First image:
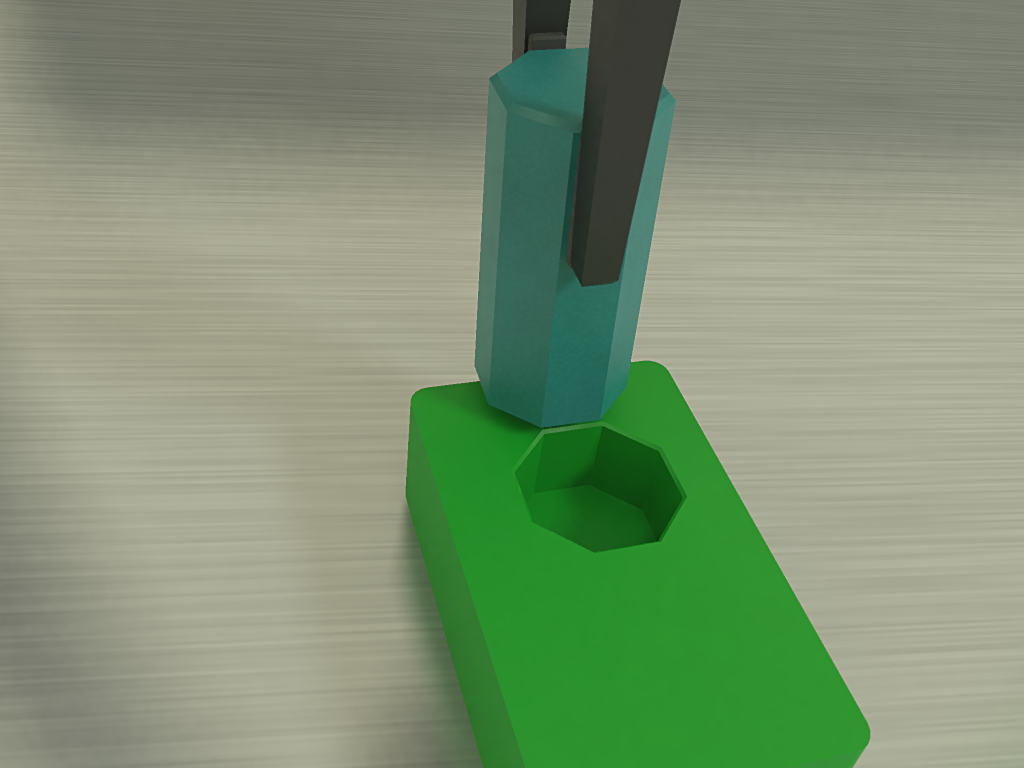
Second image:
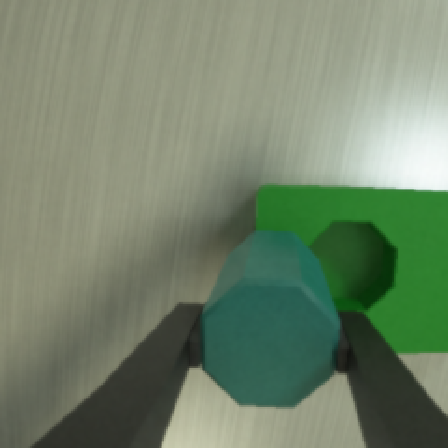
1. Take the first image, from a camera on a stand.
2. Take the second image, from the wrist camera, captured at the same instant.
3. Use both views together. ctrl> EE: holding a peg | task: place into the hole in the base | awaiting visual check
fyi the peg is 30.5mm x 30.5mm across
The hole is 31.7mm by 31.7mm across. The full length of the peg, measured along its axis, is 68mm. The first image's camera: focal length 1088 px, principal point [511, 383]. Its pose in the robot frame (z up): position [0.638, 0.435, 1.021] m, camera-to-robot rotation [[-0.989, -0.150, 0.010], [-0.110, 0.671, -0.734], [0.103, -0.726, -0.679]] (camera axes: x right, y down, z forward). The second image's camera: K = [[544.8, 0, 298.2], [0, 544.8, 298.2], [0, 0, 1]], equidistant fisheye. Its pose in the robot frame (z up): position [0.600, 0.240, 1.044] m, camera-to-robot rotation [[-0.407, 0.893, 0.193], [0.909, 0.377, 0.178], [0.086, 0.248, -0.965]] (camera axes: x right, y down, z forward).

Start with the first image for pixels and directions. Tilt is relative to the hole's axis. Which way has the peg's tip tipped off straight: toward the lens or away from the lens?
Toward the lens, by 1.8°.
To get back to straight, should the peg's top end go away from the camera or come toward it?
Toward
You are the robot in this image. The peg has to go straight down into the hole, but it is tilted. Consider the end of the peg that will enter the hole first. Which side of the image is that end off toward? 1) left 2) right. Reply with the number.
2
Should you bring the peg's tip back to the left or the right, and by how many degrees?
The left, 2.8°
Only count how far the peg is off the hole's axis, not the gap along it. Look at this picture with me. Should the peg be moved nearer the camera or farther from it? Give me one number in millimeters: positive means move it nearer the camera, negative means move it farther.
+23.6 mm
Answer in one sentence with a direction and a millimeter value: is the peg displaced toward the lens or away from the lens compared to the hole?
It is displaced 23.6 mm away from the lens.
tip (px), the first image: [549, 380]
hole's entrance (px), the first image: [599, 483]
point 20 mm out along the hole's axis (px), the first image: [616, 412]
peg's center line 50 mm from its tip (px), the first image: [572, 176]
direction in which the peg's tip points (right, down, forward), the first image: [-0.06, 0.76, 0.65]
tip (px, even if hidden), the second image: [272, 274]
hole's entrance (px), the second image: [351, 267]
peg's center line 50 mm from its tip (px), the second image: [270, 321]
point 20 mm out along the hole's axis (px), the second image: [362, 279]
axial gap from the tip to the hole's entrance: 3.2 mm
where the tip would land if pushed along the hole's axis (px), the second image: [272, 272]
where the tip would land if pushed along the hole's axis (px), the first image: [547, 391]
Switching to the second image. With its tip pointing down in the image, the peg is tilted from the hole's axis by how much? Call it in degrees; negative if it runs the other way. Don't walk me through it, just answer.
-1.6
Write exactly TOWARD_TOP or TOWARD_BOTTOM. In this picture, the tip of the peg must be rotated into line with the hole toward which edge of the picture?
TOWARD_BOTTOM
